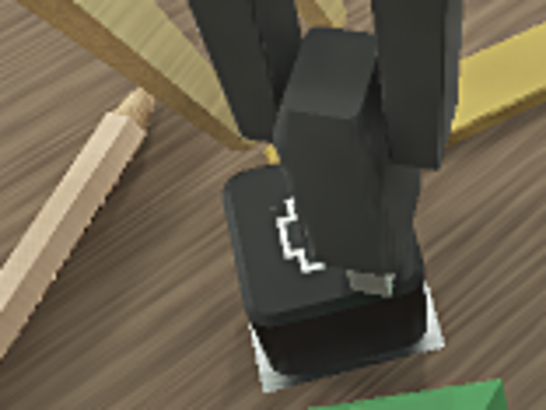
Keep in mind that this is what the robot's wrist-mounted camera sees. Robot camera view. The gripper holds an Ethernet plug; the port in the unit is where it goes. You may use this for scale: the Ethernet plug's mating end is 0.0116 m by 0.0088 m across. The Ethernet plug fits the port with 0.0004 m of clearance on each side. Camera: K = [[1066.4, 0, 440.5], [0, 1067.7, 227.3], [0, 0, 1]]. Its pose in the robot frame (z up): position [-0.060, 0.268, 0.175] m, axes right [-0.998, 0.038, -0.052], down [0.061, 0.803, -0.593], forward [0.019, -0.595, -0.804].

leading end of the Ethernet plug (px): (379, 263)
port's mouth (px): (320, 229)
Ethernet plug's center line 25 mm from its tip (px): (360, 186)
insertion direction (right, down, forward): [0.01, 0.45, 0.89]
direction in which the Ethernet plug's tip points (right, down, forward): [0.06, 0.48, 0.88]
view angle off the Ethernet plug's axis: 28 degrees
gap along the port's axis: 1 mm
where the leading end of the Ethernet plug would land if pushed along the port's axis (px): (379, 264)
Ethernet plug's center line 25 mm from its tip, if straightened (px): (369, 191)
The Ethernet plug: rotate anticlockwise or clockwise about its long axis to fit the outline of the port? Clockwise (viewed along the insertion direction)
anticlockwise
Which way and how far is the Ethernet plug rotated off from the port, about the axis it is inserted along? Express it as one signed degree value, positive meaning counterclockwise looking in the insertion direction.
-28°
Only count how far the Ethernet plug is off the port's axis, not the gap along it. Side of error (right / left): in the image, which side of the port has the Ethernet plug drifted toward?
Right
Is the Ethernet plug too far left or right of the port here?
right
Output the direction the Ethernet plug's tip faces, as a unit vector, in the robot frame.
[-0.01, -0.13, -0.99]
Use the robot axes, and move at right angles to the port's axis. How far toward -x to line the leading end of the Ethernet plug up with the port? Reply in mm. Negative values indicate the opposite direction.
-10
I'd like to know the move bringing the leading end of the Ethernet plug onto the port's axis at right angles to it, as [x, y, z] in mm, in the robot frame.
[9.9, -6.9, 1.6]
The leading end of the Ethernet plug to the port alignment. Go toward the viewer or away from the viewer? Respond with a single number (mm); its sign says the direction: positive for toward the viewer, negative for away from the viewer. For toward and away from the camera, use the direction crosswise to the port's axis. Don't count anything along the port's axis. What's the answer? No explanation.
-9
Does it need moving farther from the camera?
Yes.
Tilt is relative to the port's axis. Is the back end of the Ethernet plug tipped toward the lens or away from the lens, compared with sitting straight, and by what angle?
Away from the lens, 2°
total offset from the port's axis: 12 mm
